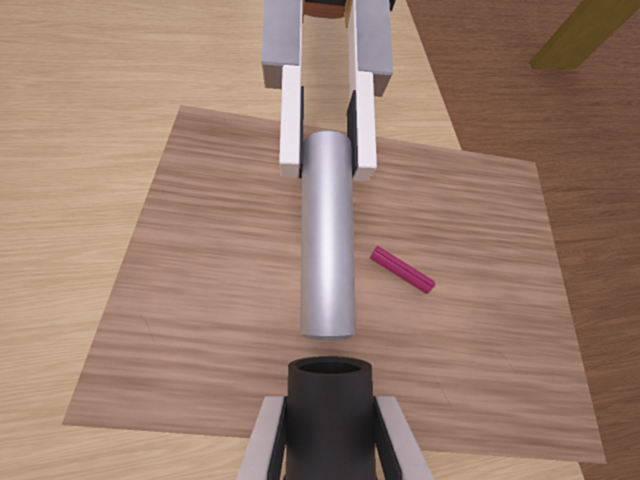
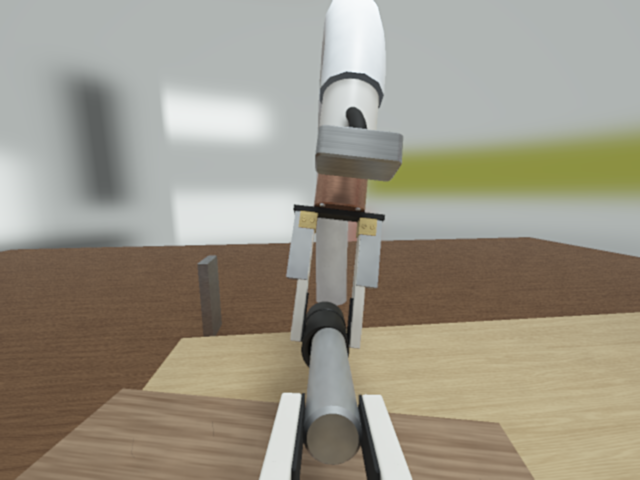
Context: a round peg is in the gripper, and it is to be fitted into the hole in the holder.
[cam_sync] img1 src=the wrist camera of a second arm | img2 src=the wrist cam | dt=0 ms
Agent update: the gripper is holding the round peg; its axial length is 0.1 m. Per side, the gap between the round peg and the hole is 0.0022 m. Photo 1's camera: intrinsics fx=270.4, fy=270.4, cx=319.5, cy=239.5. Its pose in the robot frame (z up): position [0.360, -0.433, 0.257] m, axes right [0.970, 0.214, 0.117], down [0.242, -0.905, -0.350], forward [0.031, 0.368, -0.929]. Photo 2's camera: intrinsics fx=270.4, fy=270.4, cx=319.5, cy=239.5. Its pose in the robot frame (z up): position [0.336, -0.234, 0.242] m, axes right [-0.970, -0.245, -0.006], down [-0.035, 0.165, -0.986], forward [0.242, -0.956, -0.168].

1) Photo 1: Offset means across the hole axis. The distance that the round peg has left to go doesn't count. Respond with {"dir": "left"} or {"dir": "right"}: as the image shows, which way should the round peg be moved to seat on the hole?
{"dir": "right"}
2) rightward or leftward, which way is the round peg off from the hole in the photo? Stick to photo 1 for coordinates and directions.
leftward
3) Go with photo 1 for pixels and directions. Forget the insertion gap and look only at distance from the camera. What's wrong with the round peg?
Too close to the camera.
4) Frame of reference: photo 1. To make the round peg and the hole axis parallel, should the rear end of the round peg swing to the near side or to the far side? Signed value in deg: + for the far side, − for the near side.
0
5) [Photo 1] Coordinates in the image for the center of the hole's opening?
(329, 364)
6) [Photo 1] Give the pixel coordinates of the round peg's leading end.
(328, 336)
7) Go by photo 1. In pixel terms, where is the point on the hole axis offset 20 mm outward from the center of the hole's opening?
(329, 322)
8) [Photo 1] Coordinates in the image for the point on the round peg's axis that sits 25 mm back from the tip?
(327, 282)
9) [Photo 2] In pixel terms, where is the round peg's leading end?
(328, 343)
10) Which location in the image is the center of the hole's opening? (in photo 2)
(325, 350)
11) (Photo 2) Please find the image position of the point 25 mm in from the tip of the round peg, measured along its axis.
(329, 357)
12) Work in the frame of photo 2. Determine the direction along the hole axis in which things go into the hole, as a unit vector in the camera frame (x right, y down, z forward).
[0.01, -0.02, 1.00]
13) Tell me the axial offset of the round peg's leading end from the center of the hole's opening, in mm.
14.6
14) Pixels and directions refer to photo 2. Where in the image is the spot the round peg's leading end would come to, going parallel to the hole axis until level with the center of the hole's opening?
(328, 336)
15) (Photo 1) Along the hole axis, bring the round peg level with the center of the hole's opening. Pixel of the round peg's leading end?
(328, 370)
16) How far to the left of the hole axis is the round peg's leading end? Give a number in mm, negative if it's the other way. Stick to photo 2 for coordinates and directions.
-2.9
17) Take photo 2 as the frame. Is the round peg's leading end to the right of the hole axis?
Yes
